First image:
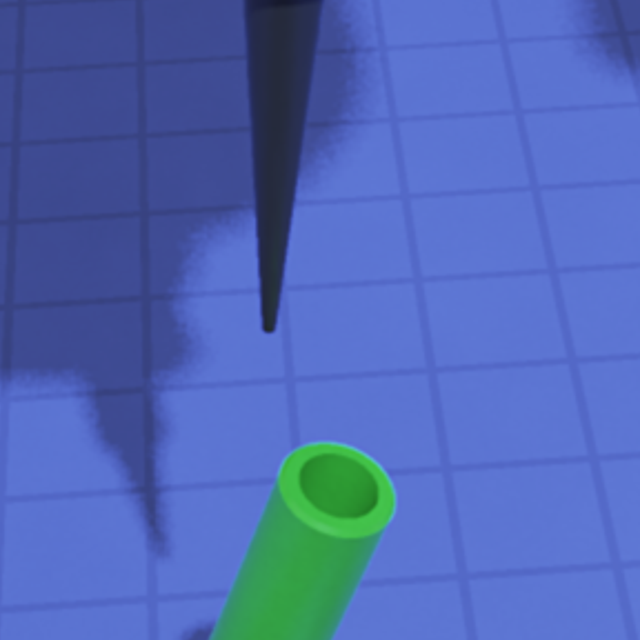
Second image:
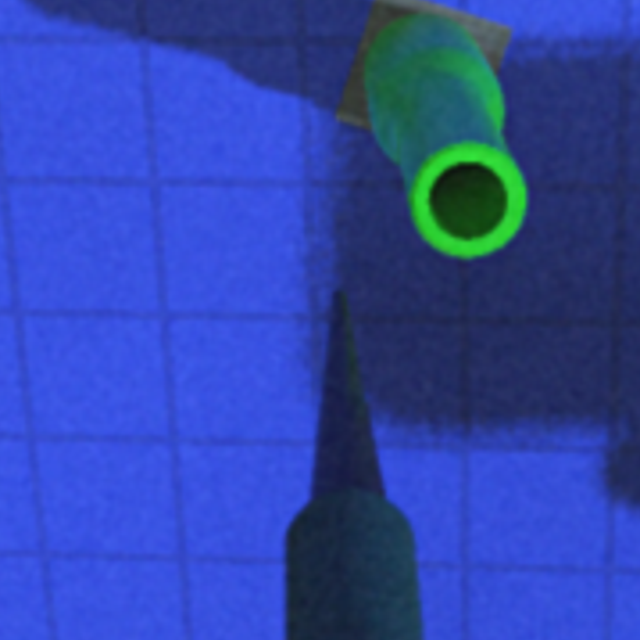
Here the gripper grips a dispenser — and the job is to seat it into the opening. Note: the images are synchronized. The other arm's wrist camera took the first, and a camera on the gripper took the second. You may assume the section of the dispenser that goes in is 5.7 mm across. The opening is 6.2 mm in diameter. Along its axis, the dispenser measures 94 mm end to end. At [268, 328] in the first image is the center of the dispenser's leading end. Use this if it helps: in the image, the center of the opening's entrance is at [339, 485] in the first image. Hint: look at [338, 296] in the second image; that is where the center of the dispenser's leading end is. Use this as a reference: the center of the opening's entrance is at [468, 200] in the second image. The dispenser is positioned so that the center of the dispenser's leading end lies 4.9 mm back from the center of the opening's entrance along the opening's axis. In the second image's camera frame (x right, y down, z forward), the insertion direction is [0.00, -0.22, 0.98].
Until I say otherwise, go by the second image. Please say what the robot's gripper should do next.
Tilt the dispenser's rear end 13.2° toward the top of the picture, pivoting on its tip. Shift the dispenser 10.1 mm to the right and 6.5 mm toward the top of the picture. Then push it straight in.
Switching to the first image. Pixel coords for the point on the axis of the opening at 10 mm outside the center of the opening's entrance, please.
[378, 397]
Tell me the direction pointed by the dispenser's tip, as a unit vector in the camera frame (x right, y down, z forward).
[-0.06, 0.66, 0.75]
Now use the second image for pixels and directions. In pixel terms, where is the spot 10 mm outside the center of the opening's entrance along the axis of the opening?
[477, 226]
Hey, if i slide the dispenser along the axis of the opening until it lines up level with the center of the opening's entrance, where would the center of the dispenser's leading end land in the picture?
[337, 282]
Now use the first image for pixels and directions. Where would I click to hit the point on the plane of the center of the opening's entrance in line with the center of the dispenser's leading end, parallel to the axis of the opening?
[252, 371]
